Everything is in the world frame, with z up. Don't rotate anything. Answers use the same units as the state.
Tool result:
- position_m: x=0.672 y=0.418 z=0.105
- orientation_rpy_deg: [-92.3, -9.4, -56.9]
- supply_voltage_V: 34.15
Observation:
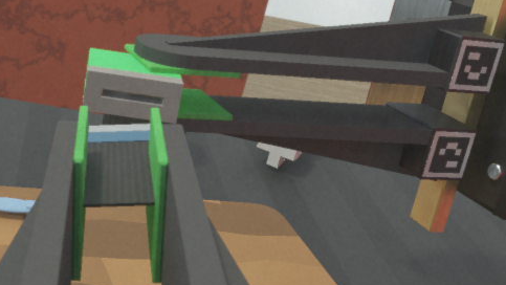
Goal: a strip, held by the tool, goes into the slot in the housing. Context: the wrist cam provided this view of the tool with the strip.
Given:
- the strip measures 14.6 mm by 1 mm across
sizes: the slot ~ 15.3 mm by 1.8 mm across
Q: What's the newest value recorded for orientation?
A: [-92.3, -9.4, -56.9]
